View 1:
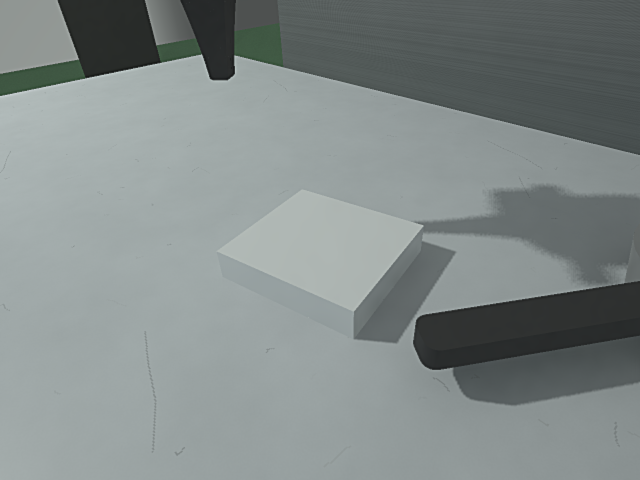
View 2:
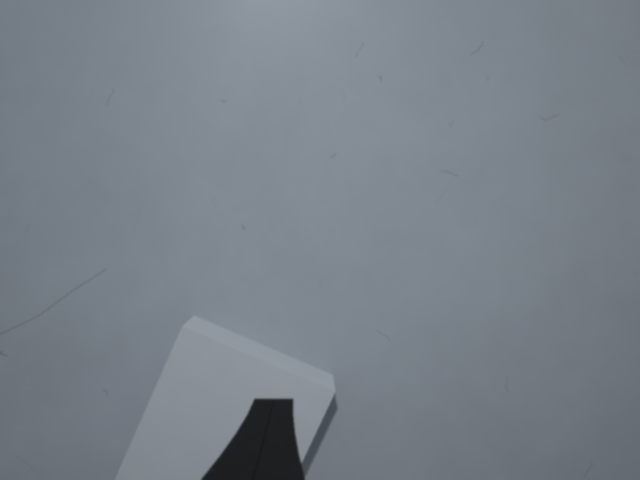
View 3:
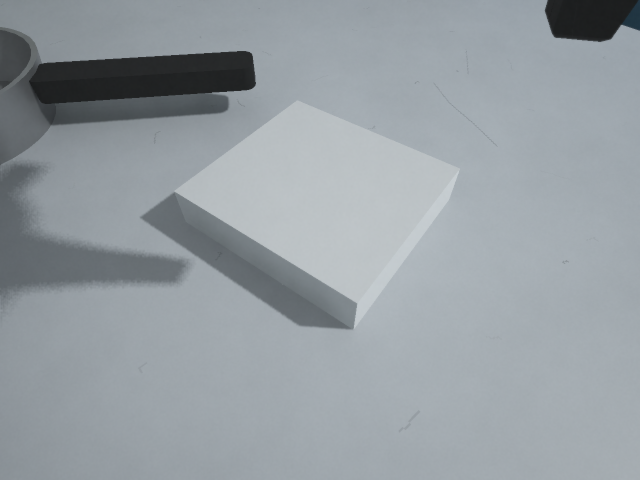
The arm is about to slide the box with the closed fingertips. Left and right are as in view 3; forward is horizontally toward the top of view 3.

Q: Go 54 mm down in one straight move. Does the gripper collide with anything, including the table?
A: No.
